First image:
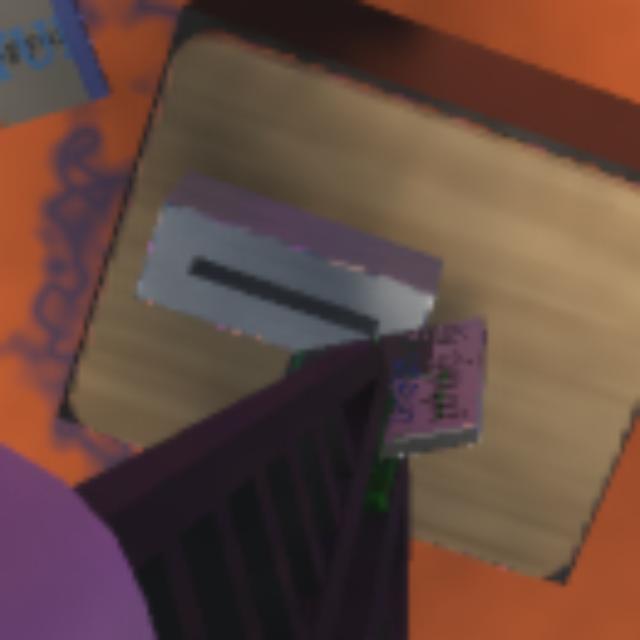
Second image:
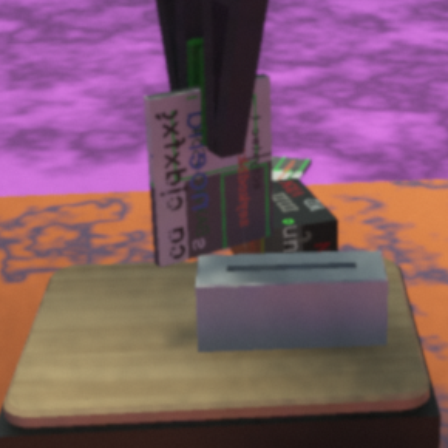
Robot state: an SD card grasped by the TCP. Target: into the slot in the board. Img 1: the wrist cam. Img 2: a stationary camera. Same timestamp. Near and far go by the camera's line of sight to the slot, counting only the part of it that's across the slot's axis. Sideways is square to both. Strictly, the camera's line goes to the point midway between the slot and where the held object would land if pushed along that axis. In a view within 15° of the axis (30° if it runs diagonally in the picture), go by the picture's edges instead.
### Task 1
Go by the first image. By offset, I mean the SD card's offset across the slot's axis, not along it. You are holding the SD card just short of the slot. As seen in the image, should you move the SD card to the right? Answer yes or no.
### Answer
No
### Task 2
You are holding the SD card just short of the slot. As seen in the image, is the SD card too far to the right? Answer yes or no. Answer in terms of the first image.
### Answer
Yes
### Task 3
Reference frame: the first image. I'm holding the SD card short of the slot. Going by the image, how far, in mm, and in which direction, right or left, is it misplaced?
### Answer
14.1 mm, right
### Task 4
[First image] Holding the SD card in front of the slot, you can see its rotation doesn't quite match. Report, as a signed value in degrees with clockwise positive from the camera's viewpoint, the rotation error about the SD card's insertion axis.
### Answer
-31 degrees
